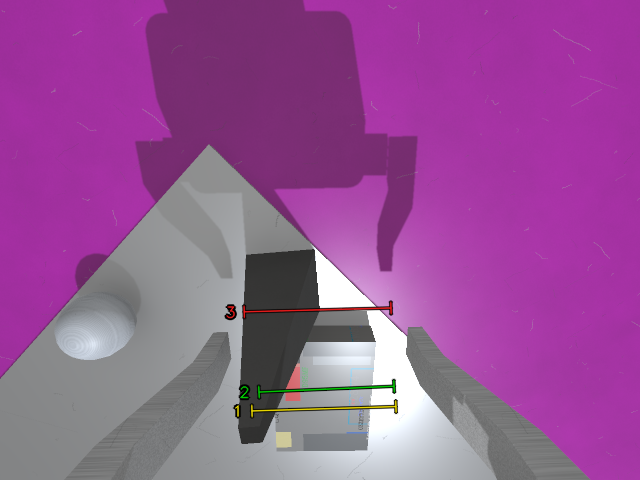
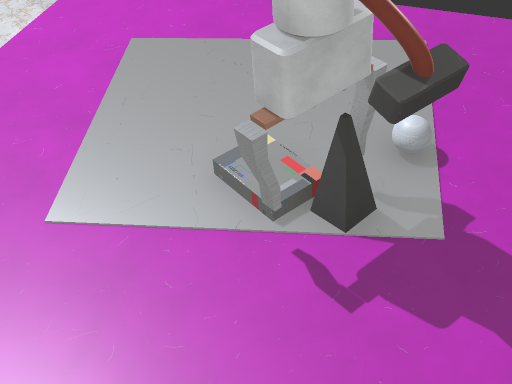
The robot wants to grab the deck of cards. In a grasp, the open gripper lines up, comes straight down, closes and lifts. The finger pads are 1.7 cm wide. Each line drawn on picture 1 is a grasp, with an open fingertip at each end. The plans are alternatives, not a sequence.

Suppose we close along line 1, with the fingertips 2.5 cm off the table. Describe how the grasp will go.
The fingers miss it, and close on air.

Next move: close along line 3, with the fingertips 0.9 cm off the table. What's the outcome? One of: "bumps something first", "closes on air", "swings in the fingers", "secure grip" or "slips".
bumps something first
